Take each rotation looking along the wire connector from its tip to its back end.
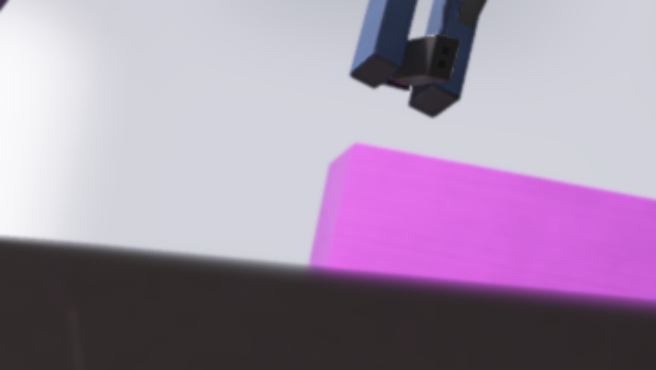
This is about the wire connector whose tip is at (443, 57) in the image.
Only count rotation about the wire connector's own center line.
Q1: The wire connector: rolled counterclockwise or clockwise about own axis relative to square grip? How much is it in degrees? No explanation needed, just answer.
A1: Counterclockwise, 12°
